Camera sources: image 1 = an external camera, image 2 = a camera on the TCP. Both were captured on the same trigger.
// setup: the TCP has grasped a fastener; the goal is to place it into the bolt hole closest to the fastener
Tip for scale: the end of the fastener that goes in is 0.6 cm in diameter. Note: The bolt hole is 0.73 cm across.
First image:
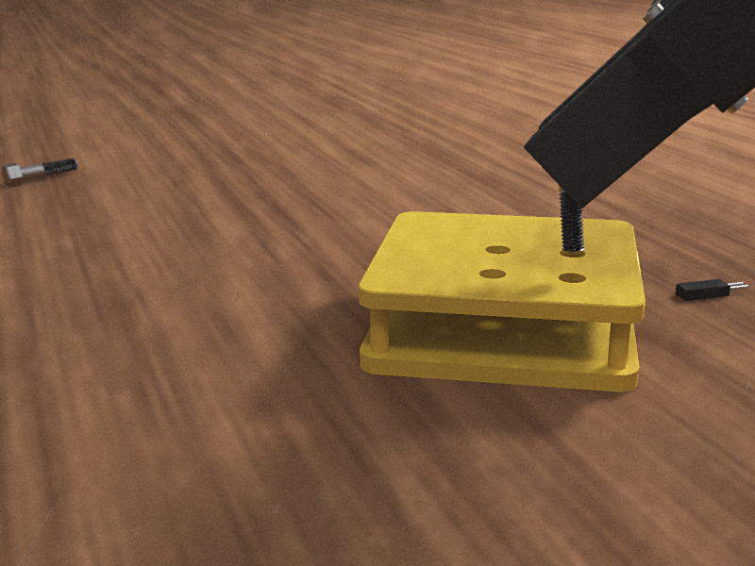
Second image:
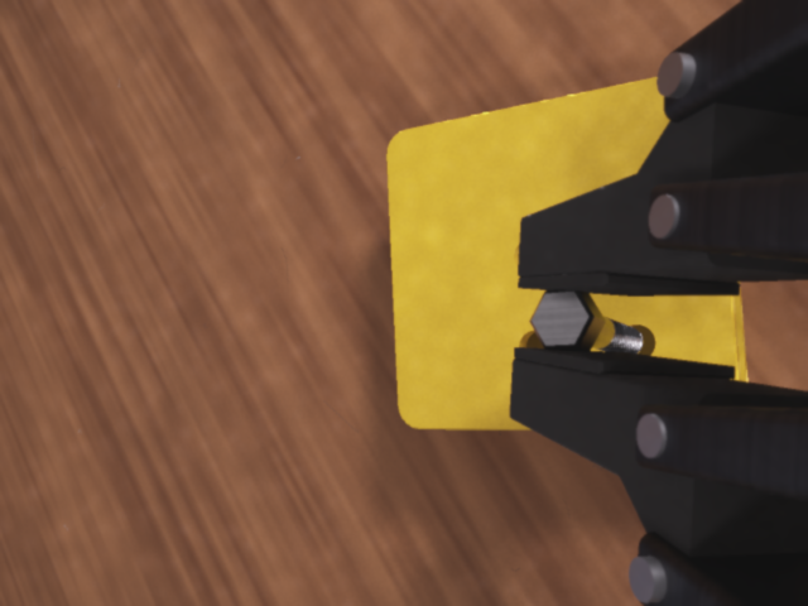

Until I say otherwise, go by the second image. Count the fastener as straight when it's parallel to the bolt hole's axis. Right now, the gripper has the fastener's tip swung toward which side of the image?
Right
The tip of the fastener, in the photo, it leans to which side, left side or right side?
right
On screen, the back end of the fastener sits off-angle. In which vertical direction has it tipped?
Up
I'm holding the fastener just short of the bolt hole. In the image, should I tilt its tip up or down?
Up
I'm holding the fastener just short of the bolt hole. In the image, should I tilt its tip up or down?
Up
